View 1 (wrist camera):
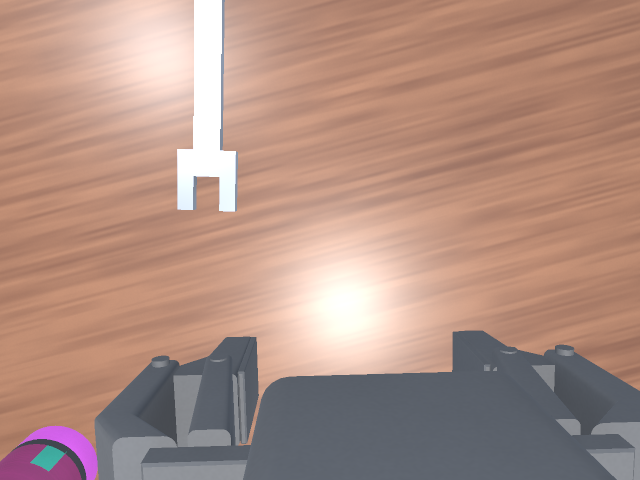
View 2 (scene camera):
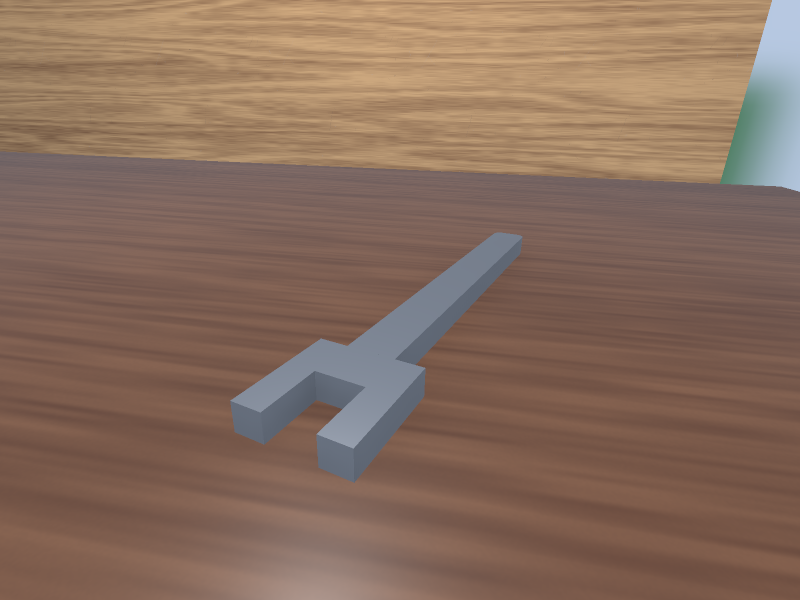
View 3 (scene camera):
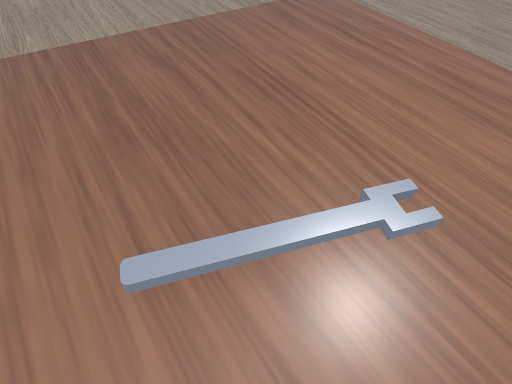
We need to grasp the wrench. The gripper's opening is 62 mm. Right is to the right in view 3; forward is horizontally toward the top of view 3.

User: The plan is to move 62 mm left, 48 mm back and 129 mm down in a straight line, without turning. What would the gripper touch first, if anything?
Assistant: The wrench
